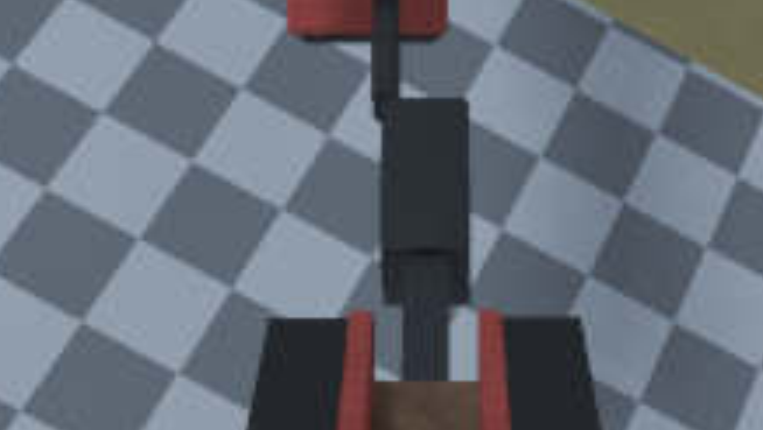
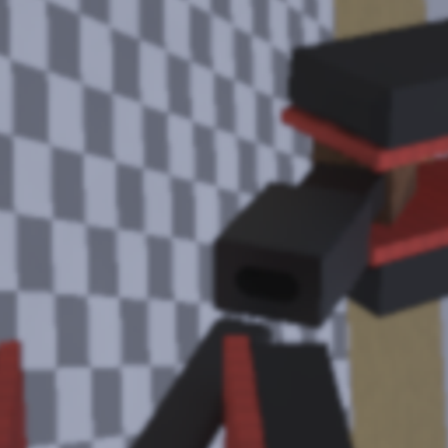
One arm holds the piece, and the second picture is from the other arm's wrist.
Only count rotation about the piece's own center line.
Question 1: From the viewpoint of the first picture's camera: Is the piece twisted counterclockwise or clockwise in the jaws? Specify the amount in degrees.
0°
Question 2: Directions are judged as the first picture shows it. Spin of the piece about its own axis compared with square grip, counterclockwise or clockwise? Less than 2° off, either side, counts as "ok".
ok
